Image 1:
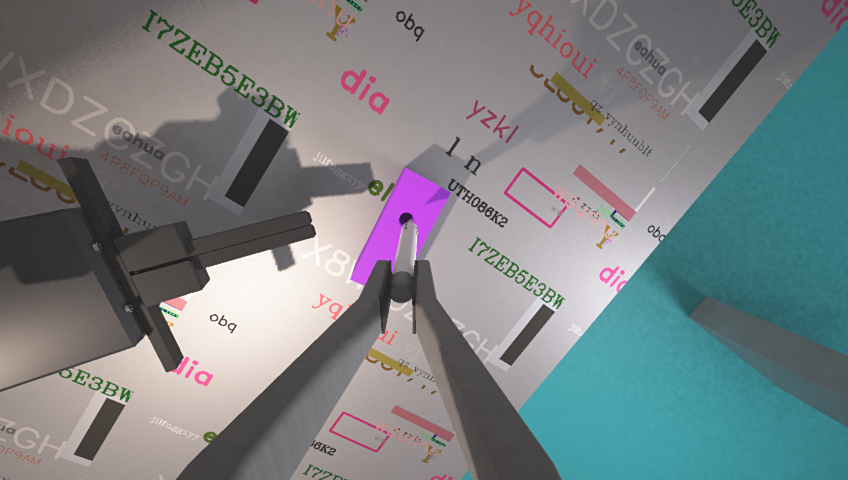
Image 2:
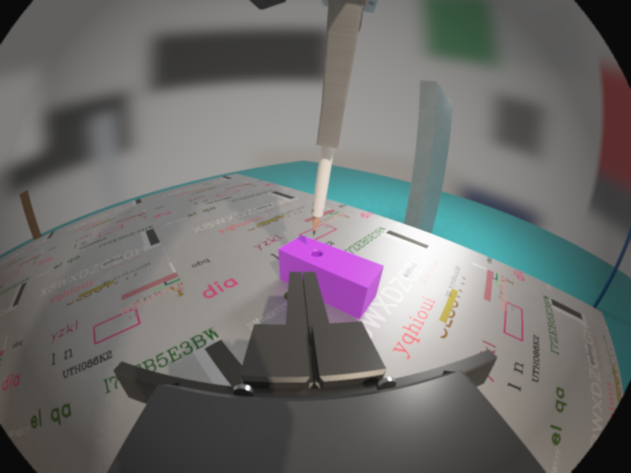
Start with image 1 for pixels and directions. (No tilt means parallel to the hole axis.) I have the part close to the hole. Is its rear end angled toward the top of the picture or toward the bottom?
Bottom
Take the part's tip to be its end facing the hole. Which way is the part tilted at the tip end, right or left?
Right
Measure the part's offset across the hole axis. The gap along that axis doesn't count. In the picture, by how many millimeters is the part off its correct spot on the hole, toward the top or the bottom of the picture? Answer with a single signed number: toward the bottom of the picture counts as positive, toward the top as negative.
-3.5 mm
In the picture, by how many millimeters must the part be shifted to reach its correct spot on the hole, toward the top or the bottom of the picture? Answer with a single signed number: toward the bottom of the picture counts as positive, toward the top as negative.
+3.5 mm
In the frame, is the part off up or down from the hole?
up
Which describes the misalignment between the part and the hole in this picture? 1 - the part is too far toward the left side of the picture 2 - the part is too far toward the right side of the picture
2
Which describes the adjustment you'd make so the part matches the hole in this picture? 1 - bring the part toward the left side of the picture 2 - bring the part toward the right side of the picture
1
